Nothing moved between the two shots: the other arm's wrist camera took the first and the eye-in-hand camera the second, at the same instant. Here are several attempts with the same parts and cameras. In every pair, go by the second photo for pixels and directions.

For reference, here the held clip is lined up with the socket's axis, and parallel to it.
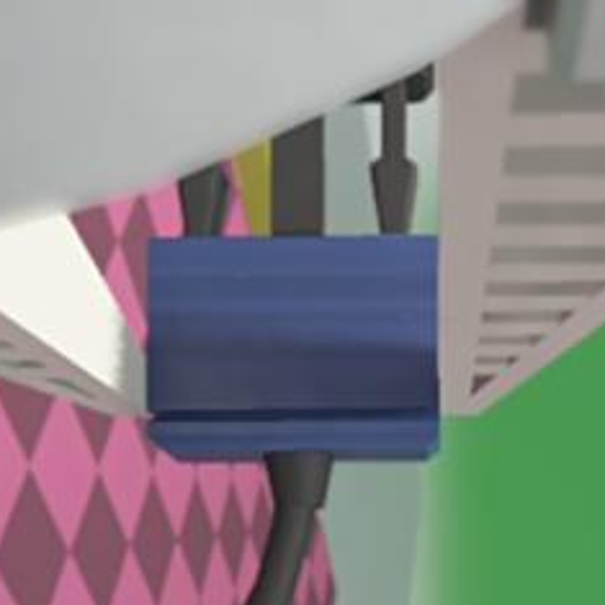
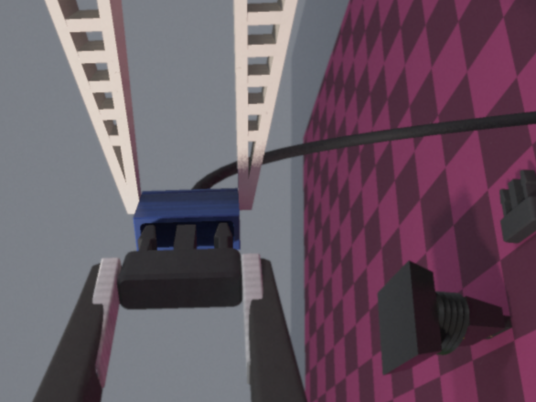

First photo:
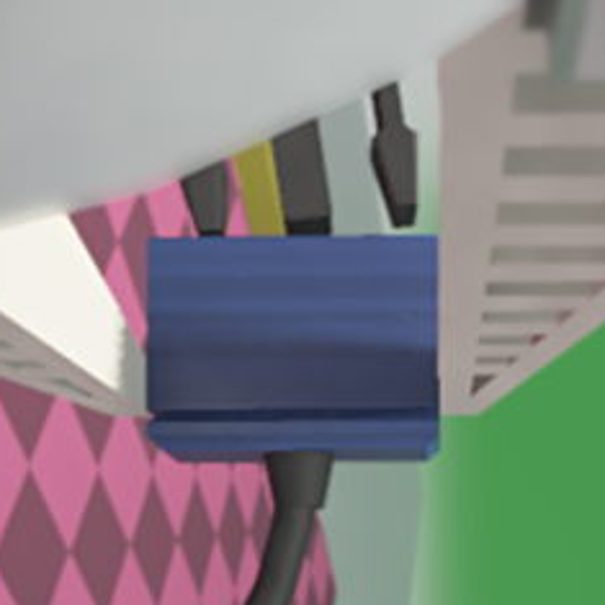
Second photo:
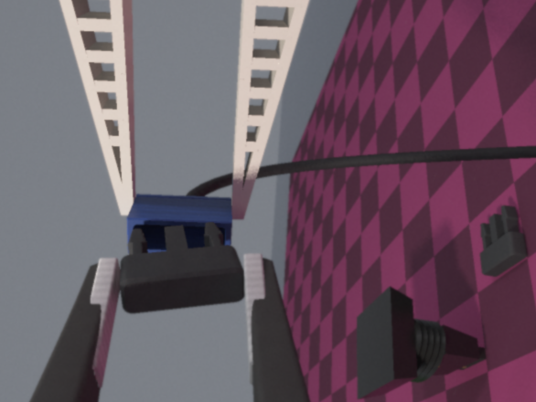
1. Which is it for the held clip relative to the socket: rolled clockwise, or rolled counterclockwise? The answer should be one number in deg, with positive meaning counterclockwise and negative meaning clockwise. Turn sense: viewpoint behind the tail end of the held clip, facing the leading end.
+4
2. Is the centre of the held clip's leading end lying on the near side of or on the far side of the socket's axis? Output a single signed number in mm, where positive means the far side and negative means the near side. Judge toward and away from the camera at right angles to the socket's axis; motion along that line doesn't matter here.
-1
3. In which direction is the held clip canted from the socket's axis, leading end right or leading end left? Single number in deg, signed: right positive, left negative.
-9

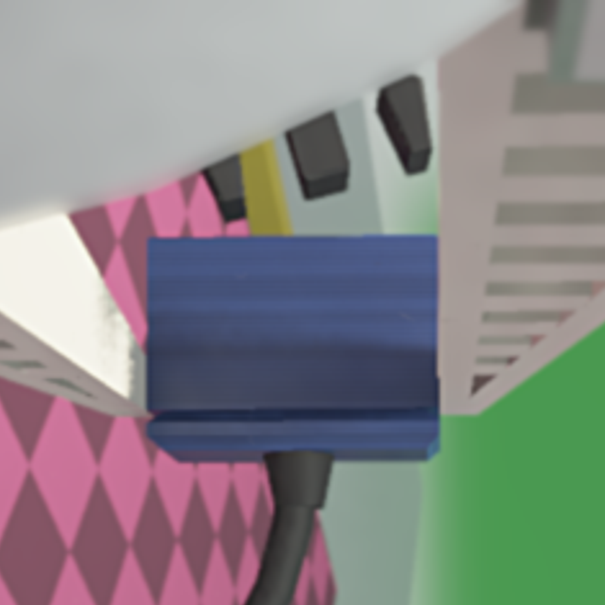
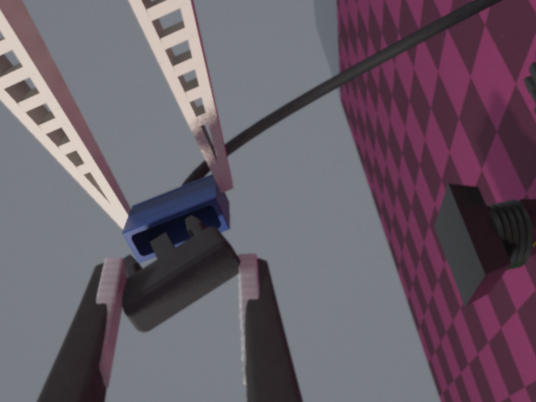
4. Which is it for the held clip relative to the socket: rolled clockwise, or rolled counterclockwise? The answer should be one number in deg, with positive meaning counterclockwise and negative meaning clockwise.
+6
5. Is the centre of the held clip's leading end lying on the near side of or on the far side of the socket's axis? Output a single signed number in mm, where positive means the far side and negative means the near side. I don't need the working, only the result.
+2
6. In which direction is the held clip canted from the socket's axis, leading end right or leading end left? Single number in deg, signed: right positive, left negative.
-13

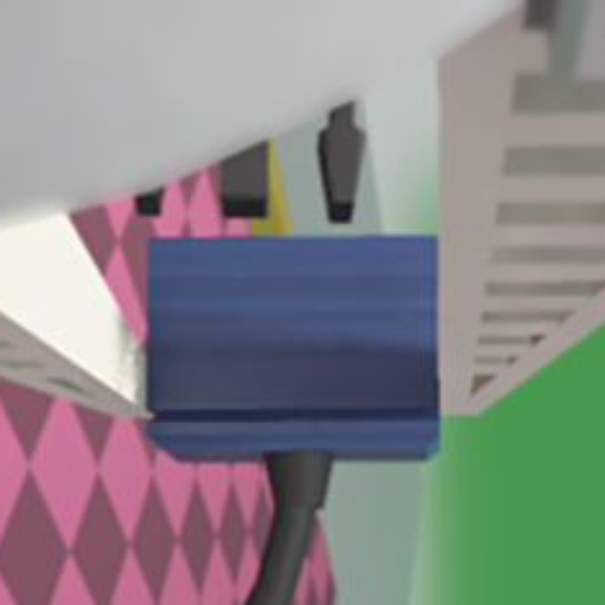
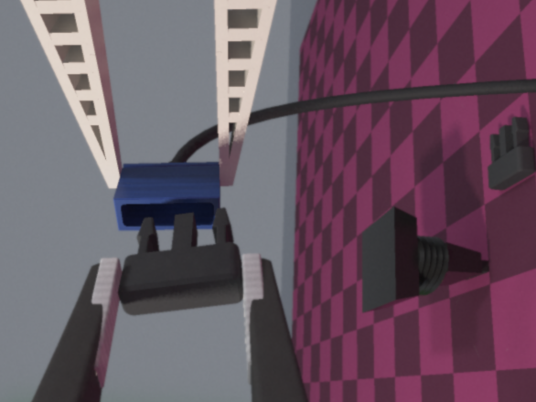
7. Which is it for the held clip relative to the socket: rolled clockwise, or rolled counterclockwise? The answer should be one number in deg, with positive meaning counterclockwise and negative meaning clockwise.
+8
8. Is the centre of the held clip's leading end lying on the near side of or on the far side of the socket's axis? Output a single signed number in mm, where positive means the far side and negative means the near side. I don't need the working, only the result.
-1
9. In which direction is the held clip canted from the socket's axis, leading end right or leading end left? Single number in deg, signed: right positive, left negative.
0
